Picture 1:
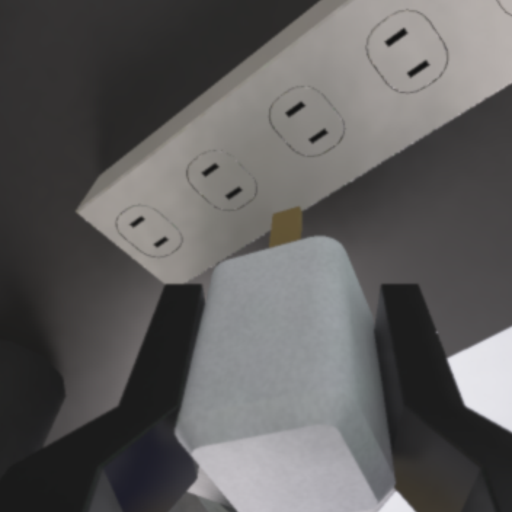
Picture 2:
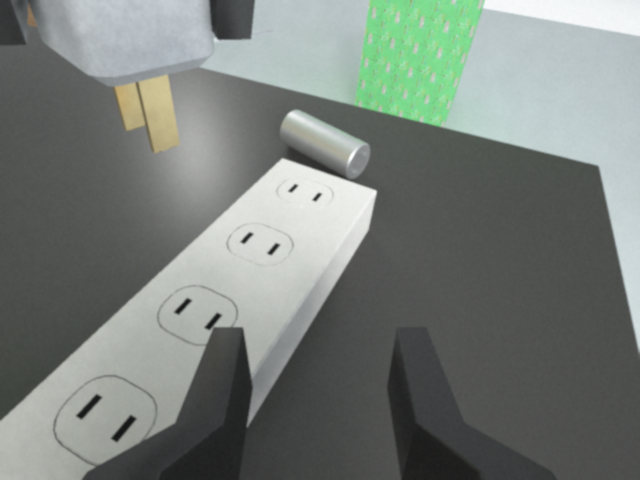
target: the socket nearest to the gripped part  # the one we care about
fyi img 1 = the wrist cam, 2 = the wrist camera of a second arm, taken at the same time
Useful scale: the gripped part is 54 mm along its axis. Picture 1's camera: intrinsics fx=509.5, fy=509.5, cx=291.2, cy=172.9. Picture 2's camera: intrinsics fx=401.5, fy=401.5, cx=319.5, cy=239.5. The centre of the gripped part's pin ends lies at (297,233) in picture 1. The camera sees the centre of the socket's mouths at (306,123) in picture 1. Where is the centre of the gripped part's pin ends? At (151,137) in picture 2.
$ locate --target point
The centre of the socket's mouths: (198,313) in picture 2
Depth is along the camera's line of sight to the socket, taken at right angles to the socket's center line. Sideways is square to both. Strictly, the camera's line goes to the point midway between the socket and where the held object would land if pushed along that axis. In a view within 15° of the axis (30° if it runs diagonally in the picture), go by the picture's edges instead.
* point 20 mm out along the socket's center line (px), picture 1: (305,152)
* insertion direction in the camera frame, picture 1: [0.05, -0.53, 0.84]
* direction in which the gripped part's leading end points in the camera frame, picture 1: [0.03, -0.52, 0.85]
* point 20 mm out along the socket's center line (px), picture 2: (189,275)
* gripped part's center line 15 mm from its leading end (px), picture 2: (137,73)
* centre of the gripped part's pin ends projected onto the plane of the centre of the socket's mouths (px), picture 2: (192,303)
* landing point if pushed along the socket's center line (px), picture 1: (304,109)

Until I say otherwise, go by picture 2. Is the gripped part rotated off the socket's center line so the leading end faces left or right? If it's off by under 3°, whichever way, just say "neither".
neither

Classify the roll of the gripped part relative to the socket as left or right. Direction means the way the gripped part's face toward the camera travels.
left

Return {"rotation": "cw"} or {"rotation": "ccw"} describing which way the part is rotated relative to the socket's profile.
{"rotation": "cw"}

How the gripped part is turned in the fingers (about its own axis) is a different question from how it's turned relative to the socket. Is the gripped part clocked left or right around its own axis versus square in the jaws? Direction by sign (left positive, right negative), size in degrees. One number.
-20.7

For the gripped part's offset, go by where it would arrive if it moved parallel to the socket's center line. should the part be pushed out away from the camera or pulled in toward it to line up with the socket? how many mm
pulled in toward the camera, 4.8 mm

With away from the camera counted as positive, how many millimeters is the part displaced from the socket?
4.8 mm

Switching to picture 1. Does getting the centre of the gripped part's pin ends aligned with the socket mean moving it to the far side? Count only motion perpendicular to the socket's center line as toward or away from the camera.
yes

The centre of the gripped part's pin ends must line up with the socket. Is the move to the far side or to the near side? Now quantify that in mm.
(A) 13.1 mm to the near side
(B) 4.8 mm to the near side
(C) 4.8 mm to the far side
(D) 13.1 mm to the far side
C
